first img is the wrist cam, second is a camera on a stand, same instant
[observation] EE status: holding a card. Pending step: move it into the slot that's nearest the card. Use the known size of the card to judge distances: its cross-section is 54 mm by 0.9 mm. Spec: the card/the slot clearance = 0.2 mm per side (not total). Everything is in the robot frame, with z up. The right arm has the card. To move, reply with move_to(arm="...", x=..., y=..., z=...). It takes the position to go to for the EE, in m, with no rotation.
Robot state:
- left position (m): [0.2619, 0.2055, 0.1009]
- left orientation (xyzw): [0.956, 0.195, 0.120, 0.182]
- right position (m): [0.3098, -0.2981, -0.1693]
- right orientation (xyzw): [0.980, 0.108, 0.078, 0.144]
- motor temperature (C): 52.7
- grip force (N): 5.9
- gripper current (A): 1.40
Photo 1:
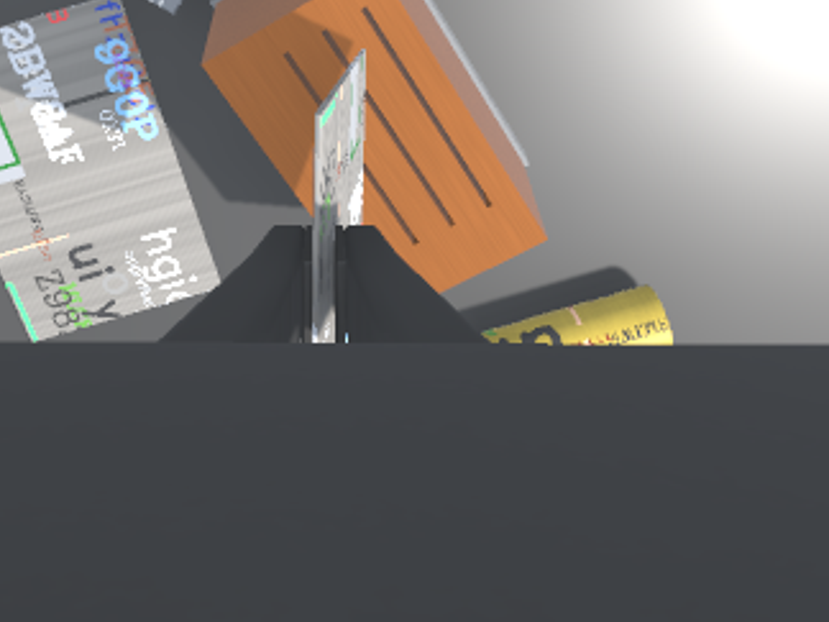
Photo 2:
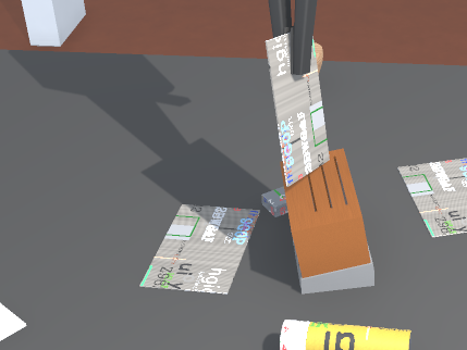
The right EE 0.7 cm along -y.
move_to(arm="right", x=0.3098, y=-0.3051, z=-0.1693)
